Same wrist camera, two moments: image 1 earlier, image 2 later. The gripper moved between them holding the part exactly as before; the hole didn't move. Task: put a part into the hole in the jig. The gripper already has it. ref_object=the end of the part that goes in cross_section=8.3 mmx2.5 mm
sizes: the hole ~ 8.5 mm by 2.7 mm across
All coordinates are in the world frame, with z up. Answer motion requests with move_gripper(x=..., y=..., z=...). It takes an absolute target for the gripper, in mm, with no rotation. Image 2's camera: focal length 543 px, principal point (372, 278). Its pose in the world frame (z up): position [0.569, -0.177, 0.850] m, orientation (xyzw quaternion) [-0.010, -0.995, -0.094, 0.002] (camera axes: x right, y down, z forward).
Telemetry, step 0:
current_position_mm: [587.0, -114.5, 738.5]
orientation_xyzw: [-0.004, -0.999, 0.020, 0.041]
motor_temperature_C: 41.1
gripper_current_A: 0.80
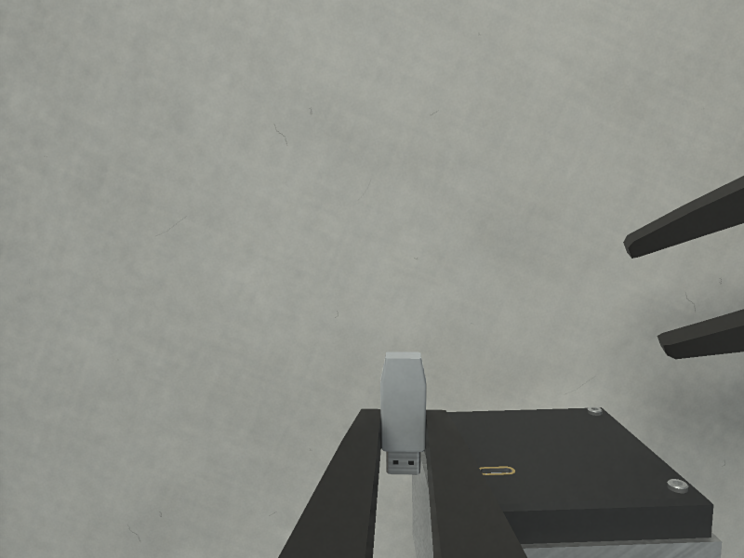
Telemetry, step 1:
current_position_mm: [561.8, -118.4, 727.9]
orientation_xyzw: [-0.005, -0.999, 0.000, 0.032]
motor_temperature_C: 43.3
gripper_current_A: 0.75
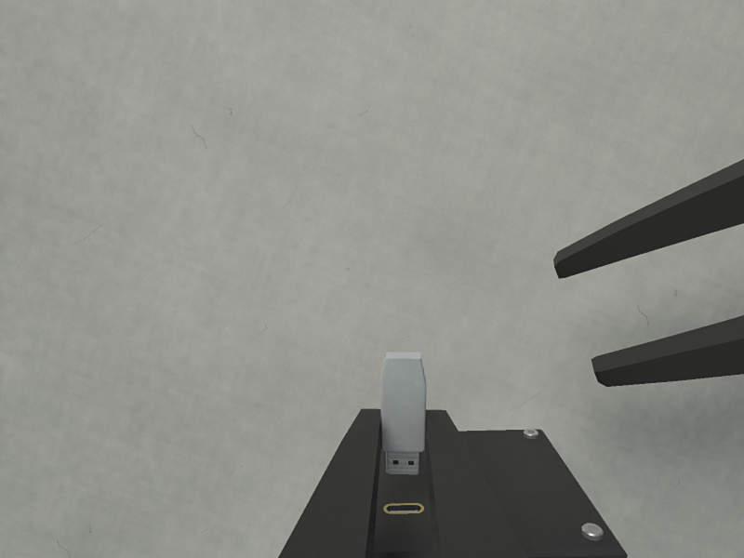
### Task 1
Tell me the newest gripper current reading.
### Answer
0.75 A
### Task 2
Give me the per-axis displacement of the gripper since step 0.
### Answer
[-25.2, -3.9, -10.6]
